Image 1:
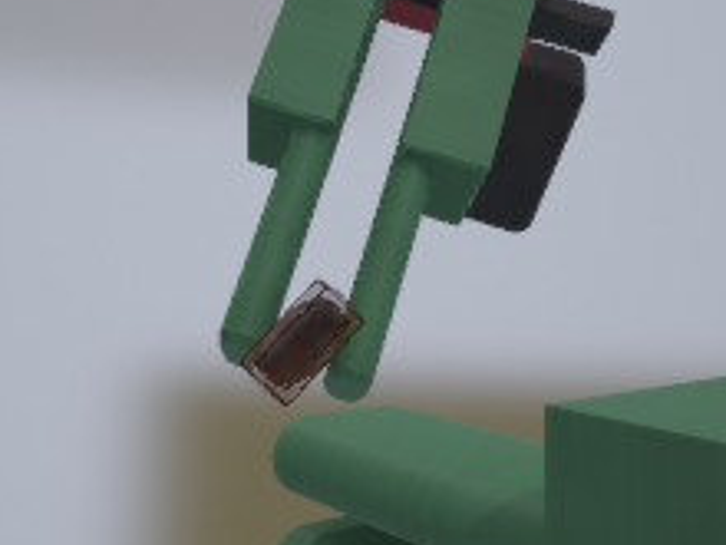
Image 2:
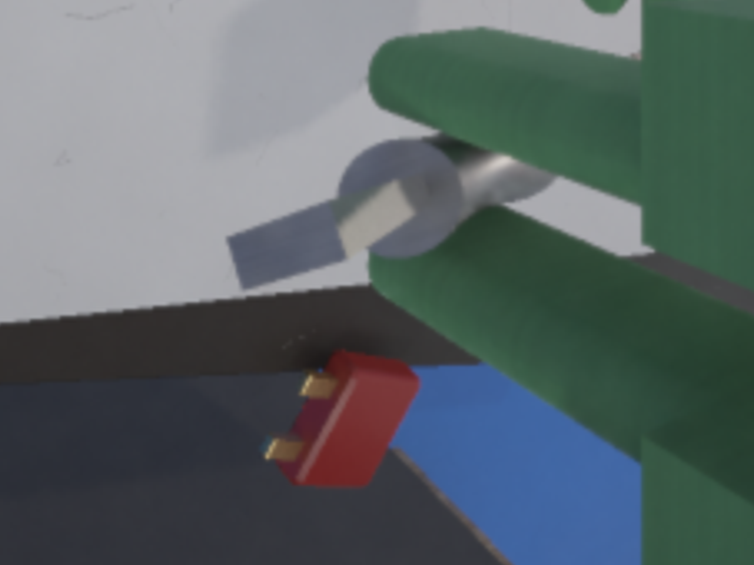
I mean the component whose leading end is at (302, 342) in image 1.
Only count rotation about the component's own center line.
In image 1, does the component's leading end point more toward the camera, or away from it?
Toward
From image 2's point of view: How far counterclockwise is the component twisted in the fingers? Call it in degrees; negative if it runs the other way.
26
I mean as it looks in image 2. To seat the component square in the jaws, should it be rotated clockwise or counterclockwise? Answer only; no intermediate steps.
Clockwise
